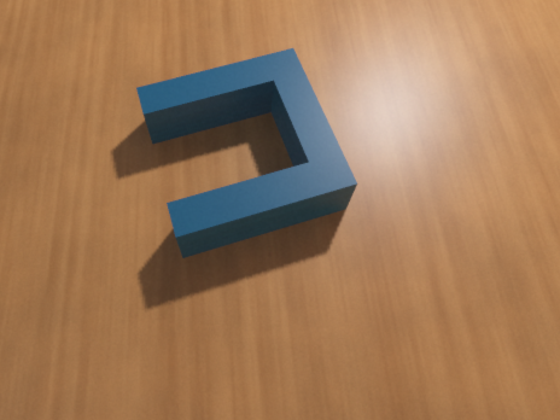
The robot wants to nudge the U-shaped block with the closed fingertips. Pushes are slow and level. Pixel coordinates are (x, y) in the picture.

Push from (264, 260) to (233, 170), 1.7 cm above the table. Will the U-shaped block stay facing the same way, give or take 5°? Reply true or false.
false
